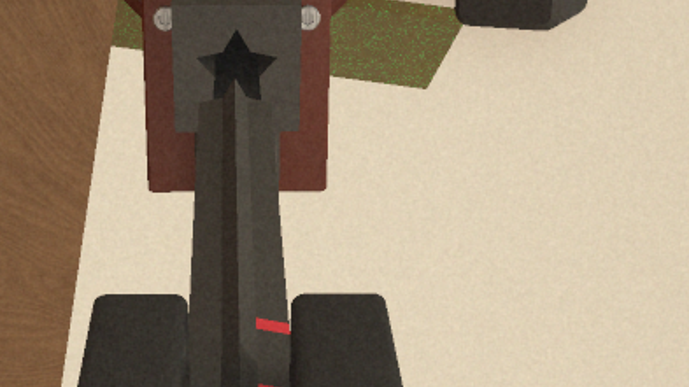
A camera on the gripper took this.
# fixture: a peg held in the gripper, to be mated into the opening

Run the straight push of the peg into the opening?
Yes. It's lined up and straight, so slide it straight in.
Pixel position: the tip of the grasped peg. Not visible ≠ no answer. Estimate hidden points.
(234, 113)
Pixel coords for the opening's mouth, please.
(236, 70)
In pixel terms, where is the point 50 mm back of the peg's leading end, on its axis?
(239, 358)
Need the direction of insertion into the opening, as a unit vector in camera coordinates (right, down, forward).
[0.00, -0.52, 0.85]
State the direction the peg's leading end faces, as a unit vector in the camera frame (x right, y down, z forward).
[-0.01, -0.52, 0.85]
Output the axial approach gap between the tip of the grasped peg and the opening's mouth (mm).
14 mm
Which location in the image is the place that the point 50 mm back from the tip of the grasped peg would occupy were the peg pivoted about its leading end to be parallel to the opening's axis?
(235, 355)
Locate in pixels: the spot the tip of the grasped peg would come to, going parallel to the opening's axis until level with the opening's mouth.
(234, 70)
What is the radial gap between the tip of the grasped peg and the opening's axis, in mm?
0 mm
